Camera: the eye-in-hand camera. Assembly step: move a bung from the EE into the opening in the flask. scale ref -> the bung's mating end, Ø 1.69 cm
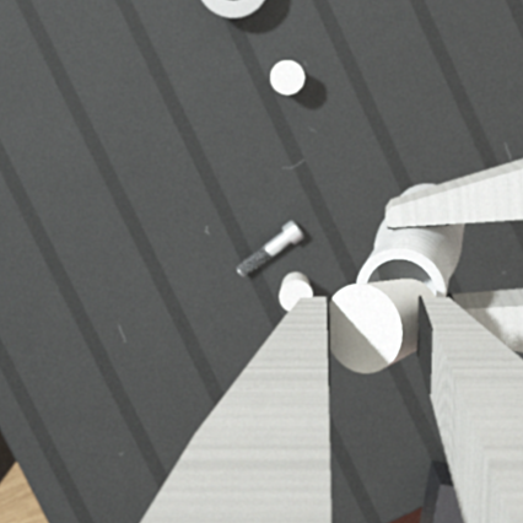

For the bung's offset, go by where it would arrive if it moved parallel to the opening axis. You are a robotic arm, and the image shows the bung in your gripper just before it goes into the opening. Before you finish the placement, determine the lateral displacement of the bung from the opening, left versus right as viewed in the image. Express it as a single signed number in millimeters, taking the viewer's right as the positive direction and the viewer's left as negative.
+3.6 mm

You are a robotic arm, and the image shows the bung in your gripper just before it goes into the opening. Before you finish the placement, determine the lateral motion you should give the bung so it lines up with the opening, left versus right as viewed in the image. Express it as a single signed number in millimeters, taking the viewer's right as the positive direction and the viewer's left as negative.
-3.6 mm

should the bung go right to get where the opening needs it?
no

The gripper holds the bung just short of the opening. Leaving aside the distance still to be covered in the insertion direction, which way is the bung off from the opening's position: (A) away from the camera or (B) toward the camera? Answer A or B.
A

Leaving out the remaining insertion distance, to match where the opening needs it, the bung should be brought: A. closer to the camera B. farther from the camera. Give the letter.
A

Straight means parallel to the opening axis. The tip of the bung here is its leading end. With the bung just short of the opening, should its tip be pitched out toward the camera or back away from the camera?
Out toward the camera

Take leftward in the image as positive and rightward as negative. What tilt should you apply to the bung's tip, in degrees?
21°
